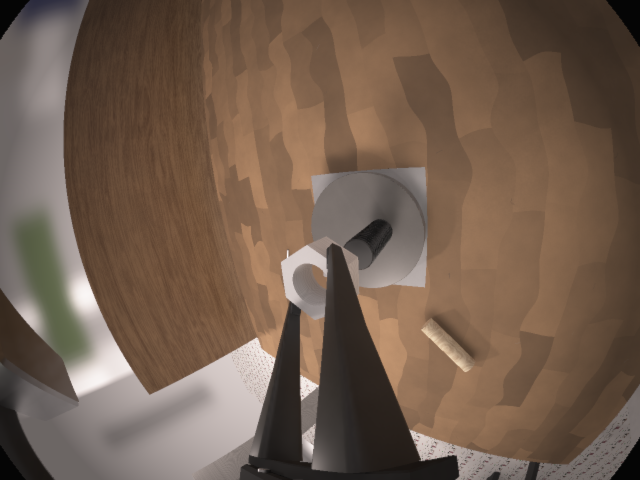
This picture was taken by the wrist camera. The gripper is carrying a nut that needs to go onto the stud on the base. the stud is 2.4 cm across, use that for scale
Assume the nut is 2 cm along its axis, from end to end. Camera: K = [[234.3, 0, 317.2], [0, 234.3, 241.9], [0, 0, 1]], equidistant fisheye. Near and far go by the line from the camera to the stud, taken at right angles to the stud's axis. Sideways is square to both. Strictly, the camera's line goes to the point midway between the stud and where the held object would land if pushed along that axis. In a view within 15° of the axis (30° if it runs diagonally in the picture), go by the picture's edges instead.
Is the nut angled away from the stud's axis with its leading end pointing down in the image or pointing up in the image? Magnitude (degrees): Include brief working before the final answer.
Leading end at (329, 272)
20 mm back along its center line: (311, 284)
If it were straight, that would be at (312, 287)
The difference has a component of 2.5 px up in the image
At about 1.86 px/mm, that's 2.5 / 1.86 = 1.3 mm
Its tail end leans asin(1.3 / 20) = 4° that way, so its leading end points down in the image
Answer: Down, 4°
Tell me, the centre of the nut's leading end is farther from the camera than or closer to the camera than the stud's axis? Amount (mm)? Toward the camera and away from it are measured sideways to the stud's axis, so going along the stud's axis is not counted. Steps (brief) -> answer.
Leading end at (329, 272), stud at (357, 255)
Gap along the axis ≈ 30.3 mm
Pushed straight on, it lands at (348, 254)
Its miss has a component of 5.9 px farther from the camera
Scale that way ≈ 1.22 px/mm
Offset = 5.9 / 1.22 = 4.8 mm
Answer: Farther, 4.8 mm
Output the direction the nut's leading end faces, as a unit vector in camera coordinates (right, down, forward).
[0.52, -0.24, 0.82]
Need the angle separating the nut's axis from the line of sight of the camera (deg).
36°
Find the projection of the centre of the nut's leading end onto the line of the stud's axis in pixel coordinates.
(339, 273)
